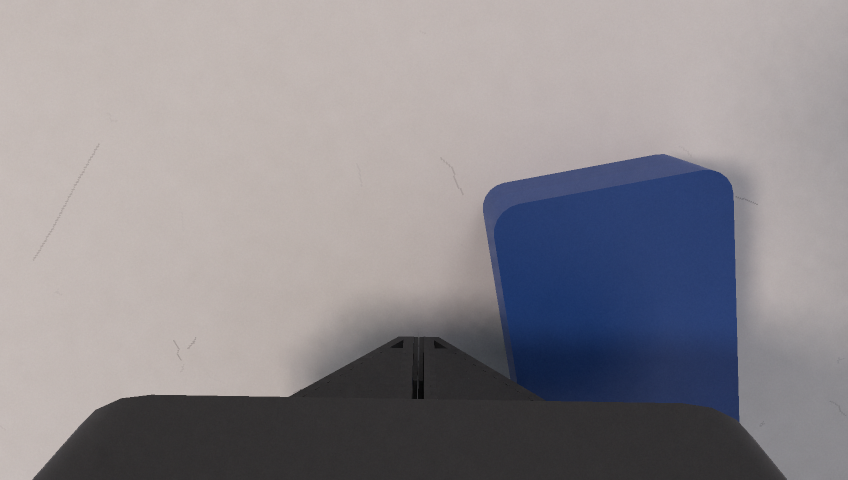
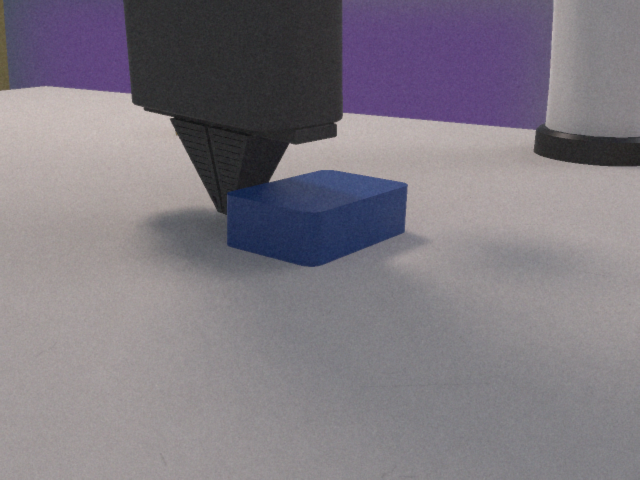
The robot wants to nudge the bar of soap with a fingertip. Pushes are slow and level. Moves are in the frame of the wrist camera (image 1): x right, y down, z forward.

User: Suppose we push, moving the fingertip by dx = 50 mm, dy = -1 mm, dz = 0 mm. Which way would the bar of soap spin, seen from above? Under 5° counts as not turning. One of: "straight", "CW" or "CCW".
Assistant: CCW
